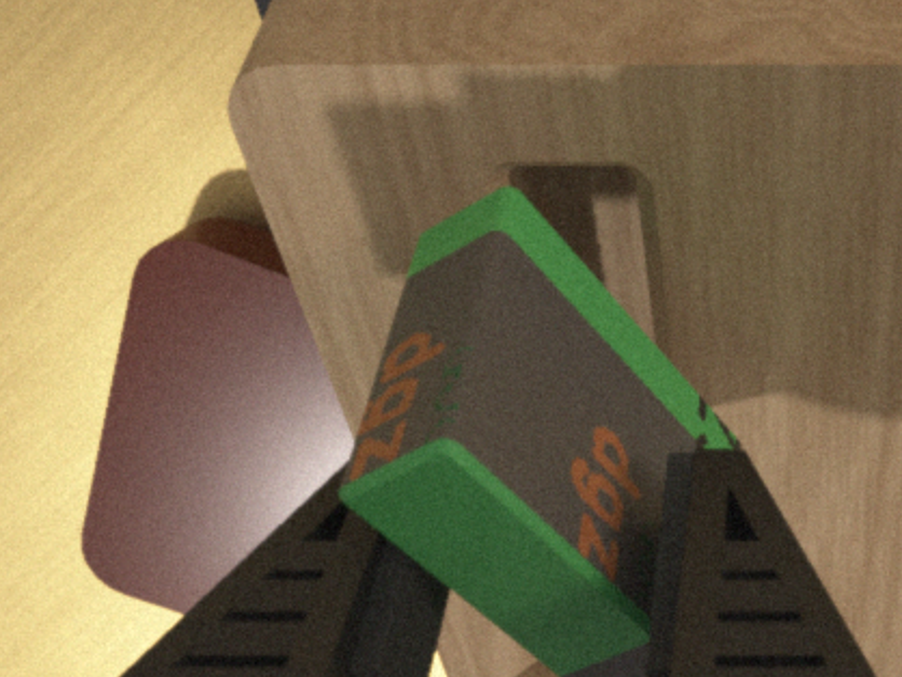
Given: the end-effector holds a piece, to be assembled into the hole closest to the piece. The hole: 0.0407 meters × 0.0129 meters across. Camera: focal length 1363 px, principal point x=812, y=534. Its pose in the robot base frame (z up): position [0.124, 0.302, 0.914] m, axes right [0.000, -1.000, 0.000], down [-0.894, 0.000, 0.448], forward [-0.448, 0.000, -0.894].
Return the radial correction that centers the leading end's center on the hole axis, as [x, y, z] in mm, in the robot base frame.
[-5.6, 1.6, -2.6]

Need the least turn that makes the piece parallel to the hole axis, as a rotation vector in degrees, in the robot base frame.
[-1, -4, 0]

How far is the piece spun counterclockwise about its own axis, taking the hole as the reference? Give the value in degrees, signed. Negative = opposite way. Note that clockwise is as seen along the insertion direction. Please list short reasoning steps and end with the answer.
Across its leading end, its midline runs from x=552, y=366 to x=633, y=325
Matched to the hole, that would run from x=541, y=346 to x=643, y=345
So it's rolled about 31° counterclockwise
So: 31

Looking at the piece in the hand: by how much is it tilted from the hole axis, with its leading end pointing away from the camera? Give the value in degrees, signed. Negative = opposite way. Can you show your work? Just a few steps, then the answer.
Leading end at x=592, y=345
30 mm back along its center line: x=558, y=562
If it were straight, that would be at x=559, y=577
The difference has a component of 14.7 px toward the camera
At about 6.59 px/mm, that's 14.7 / 6.59 = 2.2 mm
Its tail end leans asin(2.2 / 30) = 4° that way, so its leading end points away from the camera
So: 4

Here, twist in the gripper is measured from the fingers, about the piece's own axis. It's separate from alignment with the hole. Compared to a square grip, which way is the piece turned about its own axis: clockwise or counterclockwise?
Counterclockwise

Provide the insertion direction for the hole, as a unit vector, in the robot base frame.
[0.42, 0.00, -0.91]

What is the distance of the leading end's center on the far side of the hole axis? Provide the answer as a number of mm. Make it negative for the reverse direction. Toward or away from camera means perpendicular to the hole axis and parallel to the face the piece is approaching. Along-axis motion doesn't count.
-6.4

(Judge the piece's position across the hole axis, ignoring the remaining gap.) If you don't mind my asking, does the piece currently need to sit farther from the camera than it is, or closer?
farther

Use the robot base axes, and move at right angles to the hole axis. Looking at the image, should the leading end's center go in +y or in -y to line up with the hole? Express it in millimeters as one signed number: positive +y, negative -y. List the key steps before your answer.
Move right ≈ -0.2 mm, along [-0.21, -0.97, -0.10]
Move away from the camera ≈ 6.4 mm, along [-0.88, 0.23, -0.41]
y: -0.2 × -0.97 + 6.4 × 0.23 = 1.7 mm
So: 1.7
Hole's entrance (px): x=592, y=328
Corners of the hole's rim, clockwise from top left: x=502, y=178, x=631, y=178, x=666, y=450, x=561, y=450
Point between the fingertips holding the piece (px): x=561, y=496
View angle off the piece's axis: 40 deg
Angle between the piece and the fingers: 1 deg
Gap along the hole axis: 9.2 mm
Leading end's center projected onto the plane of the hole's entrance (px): x=600, y=286
